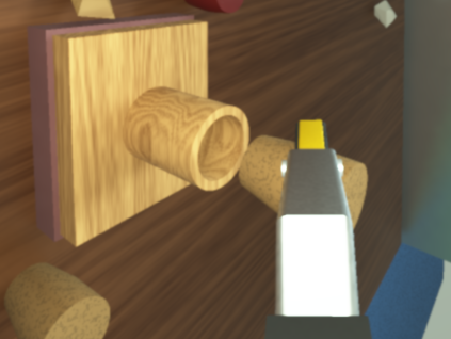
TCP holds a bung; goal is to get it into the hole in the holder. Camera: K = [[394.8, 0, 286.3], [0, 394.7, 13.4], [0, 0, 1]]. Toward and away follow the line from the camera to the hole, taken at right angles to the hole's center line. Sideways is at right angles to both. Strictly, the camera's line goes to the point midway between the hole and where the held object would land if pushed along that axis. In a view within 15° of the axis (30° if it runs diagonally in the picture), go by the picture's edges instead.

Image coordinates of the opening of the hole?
(222, 147)
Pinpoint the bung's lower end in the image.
(256, 161)
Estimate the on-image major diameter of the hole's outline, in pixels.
69 px
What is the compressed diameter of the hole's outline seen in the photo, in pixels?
41 px
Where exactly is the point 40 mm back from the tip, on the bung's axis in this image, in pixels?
(338, 199)
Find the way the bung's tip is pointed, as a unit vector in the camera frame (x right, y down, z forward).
[-0.82, -0.16, 0.55]
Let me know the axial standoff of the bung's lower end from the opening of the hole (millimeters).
20.1 mm
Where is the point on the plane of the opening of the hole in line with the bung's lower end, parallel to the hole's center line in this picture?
(223, 148)
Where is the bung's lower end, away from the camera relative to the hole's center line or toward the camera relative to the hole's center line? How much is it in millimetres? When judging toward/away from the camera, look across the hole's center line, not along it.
away, 0.9 mm
